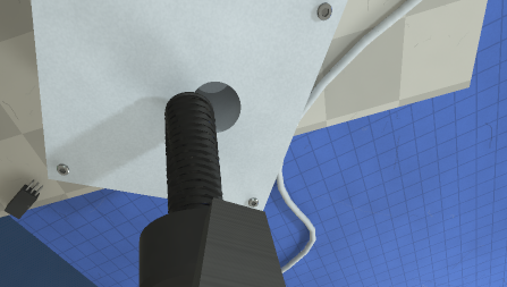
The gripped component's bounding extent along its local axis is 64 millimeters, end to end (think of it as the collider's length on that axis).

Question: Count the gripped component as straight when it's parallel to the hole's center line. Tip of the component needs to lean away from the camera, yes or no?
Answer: Yes

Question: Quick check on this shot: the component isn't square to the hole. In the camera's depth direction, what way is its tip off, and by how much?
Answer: Toward the camera, 17°

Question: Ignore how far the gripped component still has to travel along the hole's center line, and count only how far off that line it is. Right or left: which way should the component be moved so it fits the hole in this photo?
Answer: right

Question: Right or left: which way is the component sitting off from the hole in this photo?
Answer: left

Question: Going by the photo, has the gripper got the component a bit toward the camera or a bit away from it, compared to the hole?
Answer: A bit toward the camera, 1 mm.

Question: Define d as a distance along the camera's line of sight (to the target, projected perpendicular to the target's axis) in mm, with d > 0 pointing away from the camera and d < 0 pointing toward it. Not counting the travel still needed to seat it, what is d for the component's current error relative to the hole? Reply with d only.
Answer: -1

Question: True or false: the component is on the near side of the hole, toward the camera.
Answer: True
